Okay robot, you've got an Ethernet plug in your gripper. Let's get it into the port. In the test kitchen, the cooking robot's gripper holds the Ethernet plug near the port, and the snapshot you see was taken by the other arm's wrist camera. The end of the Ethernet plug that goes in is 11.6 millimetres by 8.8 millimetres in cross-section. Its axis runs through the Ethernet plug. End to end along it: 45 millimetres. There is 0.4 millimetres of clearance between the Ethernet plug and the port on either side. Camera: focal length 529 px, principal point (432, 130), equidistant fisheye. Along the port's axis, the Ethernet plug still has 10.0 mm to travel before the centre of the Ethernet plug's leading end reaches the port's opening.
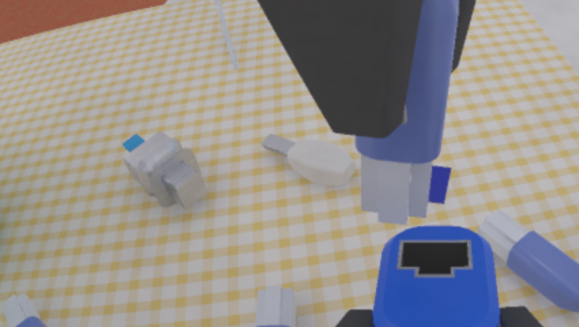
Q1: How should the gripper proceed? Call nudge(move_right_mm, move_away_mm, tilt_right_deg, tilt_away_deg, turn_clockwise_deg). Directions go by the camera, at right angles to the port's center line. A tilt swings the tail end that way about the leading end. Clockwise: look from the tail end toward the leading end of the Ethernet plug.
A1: nudge(6.8, -3.2, -5, 13, -2)
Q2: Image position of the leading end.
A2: (395, 202)
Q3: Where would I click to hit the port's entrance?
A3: (435, 254)
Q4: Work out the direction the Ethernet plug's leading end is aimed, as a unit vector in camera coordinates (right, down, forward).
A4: [-0.09, 0.79, 0.61]
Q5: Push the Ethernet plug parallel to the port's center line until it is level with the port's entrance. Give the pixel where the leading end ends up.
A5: (398, 245)
